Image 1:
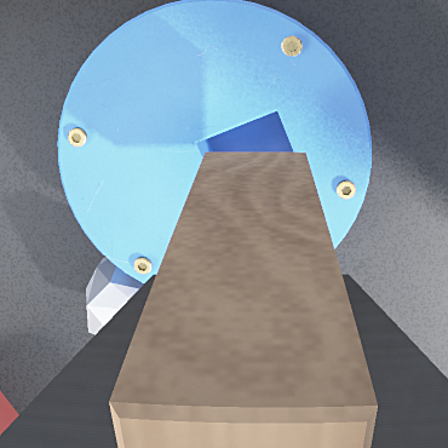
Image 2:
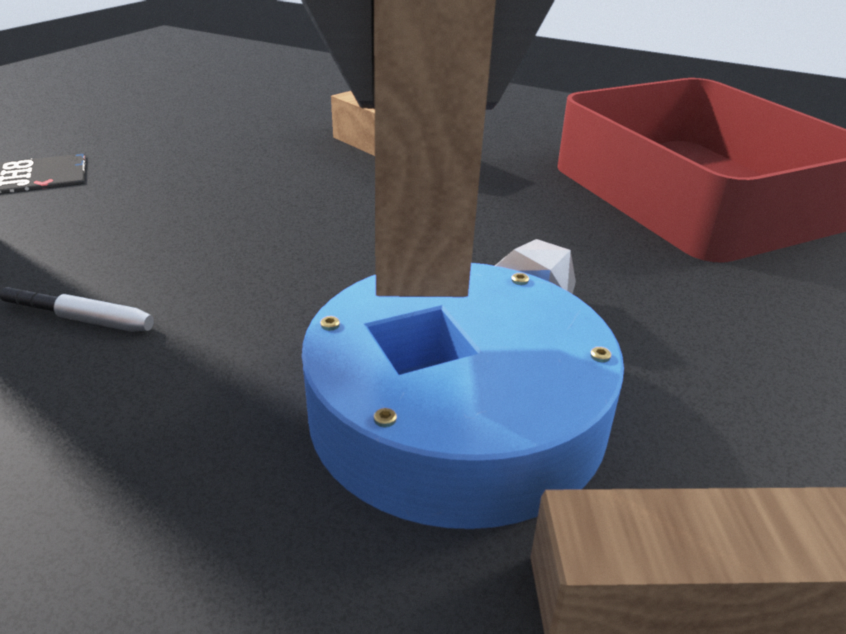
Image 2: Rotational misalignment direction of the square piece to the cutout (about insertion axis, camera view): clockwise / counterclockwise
clockwise

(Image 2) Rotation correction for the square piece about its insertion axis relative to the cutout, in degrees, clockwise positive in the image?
-22

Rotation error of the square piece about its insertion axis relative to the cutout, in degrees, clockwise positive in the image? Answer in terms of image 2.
+22

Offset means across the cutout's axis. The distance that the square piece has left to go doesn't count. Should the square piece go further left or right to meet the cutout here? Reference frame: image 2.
right

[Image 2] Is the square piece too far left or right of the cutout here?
left

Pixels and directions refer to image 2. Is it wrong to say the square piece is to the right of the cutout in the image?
Yes

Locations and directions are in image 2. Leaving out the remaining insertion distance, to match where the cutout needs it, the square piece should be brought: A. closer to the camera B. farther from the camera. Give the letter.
A
